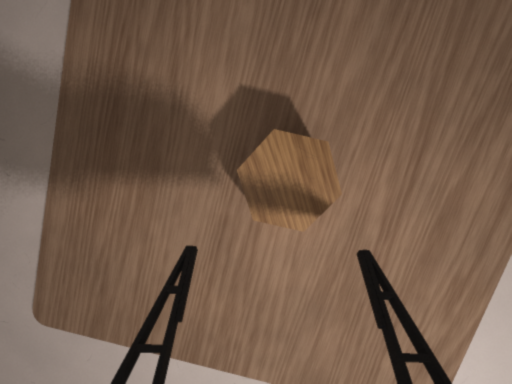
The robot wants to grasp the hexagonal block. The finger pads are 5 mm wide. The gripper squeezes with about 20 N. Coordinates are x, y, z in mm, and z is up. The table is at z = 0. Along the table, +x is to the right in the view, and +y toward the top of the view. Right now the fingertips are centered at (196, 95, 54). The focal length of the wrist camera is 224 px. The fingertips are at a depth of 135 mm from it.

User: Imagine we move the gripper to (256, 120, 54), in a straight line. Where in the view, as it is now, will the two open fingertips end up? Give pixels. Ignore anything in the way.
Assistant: (297, 206) and (465, 209)

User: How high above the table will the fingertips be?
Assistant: 54 mm

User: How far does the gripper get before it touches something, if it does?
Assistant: All the way

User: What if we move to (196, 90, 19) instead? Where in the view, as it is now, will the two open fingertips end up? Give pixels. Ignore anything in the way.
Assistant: (210, 236) and (337, 239)

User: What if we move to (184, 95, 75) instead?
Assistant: (163, 263) and (351, 268)

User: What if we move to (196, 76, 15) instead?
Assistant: (212, 250) and (334, 253)

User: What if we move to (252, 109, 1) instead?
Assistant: (282, 206) and (400, 208)

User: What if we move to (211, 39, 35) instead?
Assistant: (228, 311) and (363, 316)

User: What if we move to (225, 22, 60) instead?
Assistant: (245, 363) and (402, 369)

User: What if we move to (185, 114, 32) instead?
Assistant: (189, 208) and (329, 211)
